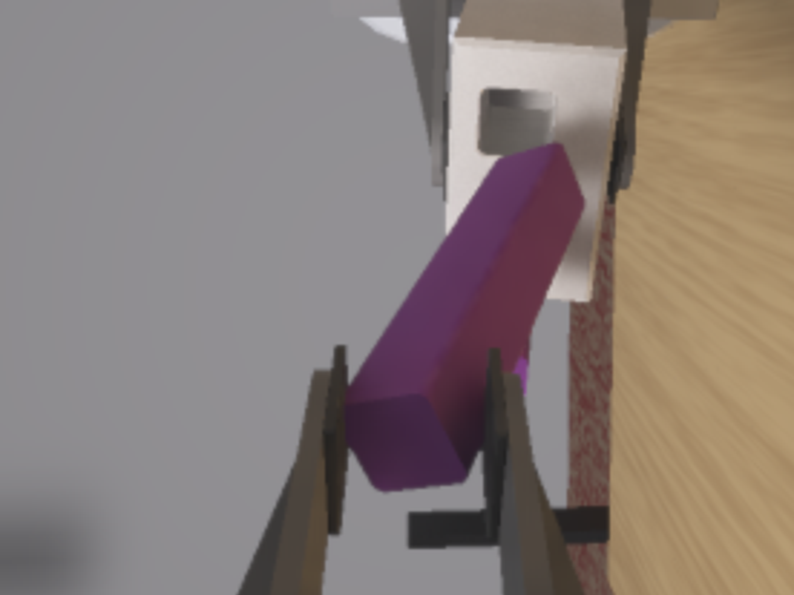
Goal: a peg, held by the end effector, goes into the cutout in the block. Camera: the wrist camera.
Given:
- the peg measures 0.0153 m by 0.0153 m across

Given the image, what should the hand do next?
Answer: Swing the peg's rear end 11 degrees to the right, pivoting on its tip. Turn it 27 degrees clockwise, as seen from its rear end. Shift the peg 6.5 mm to the left and 4.5 mm toward the viewer. Then guide it straight in.
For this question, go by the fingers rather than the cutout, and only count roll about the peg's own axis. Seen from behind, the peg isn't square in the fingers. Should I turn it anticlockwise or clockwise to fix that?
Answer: clockwise
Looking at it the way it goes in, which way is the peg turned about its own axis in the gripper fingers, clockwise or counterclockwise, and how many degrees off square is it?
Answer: 27° counterclockwise
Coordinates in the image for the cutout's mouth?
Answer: (515, 125)
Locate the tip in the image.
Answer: (539, 184)
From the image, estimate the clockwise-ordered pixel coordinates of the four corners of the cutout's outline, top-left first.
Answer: (481, 87), (555, 93), (548, 161), (477, 155)
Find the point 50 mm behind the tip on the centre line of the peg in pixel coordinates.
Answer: (466, 321)
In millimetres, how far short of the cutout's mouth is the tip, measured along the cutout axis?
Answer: 17.1 mm
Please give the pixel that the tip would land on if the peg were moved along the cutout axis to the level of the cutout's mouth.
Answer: (543, 147)
